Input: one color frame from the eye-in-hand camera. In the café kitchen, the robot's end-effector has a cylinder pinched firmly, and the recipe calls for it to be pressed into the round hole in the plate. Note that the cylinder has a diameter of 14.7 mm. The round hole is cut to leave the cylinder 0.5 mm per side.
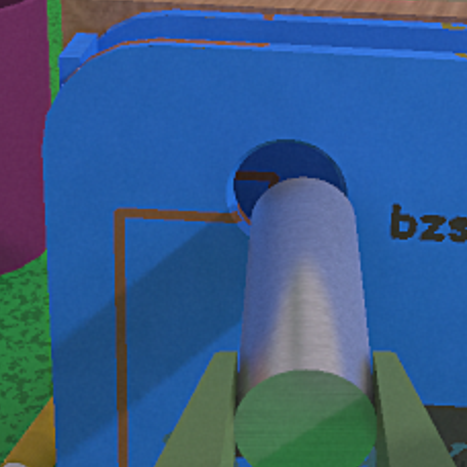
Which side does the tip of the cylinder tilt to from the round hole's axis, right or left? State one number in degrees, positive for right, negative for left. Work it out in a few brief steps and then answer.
Tip at [303, 224]
30 mm back along its center line: [304, 357]
If it were straight, that would be at [298, 350]
The difference has a component of 6.6 px right
At about 8.93 px/mm, that's 6.6 / 8.93 = 0.7 mm
Its back end leans asin(0.7 / 30) = 1° that way, so its tip points left
Answer: -1
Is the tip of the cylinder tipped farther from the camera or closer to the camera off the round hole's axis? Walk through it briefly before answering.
If it were straight, the cylinder would be seen about 28° from end-on
It's seen about 30° from end-on
Its back end leans 30 - 28 = 2° farther from the camera, so its tip points closer to the camera
Answer: Closer
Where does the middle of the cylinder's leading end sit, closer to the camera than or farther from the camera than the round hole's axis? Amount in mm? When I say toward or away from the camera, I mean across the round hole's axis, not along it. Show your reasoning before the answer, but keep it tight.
Tip at [303, 224], round hole at [286, 194]
Gap along the axis ≈ 3.8 mm
Pushed straight in, it lands at [303, 211]
Its miss has a component of 15.8 px farther from the camera
Scale that way ≈ 6.3 px/mm
Offset = 15.8 / 6.3 = 2.5 mm
Answer: Farther, 2.5 mm
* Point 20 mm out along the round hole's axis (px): [281, 266]
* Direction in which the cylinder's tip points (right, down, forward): [-0.01, -0.37, 0.93]
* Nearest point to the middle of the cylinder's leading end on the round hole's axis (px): [285, 207]
